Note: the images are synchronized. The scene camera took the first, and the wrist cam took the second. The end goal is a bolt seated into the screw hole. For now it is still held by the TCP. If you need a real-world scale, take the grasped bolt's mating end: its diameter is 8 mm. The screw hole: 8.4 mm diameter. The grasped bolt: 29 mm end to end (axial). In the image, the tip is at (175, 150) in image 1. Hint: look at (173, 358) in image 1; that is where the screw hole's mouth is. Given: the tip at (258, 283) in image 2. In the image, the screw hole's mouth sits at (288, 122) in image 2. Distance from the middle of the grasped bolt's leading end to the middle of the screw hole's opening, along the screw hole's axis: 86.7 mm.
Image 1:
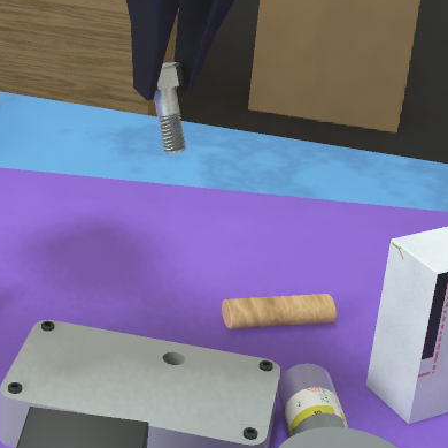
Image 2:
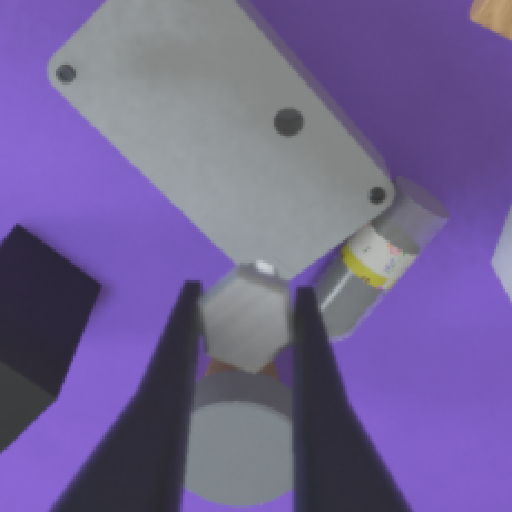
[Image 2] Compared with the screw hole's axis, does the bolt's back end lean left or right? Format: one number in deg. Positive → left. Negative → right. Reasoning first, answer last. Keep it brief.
Tip at (258, 283)
20 mm back along its center line: (250, 308)
If it were straight, that would be at (255, 353)
The difference has a component of 4.6 px left
At about 6.8 px/mm, that's 4.6 / 6.8 = 0.7 mm
Its back end leans asin(0.7 / 20) = 2° that way, so its tip points right
Answer: 2
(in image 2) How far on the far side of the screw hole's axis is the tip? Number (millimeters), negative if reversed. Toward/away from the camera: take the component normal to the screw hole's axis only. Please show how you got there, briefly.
Image 2: tip at (258, 283), screw hole at (288, 122)
Image 1: tip at (175, 150), screw hole at (173, 358)
Let g be the gap along the axis, d the offset away from image 2's camera, and s the offset to the right in image 2
s ≈ -7.1 mm
In image 2 it looks 26.9 mm out along the axis: 0.32 g + 0.95 d + 0.05 s = 26.9
In image 1 it looks 68.9 mm out along the axis: 0.82 g - 0.42 d + 0.38 s = 68.9
Solving: g = 87.0 mm, d = -0.6 mm
Answer: -0.6
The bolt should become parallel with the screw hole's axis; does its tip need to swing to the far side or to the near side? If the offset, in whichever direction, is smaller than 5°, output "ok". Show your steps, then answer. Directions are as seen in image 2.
If it were straight, the bolt would be seen about 31° from end-on
It's seen about 11° from end-on
Its back end leans 31 - 11 = 20° to the near side, so its tip points to the far side
Answer: Near side
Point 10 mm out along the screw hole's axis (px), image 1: (175, 335)
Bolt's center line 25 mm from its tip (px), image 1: (162, 77)
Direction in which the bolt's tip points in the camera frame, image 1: [0.19, 0.96, 0.18]
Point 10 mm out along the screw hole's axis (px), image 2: (289, 134)
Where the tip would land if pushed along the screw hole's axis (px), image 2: (263, 121)
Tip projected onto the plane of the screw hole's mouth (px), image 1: (158, 363)
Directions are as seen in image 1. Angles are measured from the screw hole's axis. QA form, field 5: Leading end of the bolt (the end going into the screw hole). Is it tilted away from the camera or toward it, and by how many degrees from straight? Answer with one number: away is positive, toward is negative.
-15°
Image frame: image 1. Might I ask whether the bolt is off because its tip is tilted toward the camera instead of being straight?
Yes
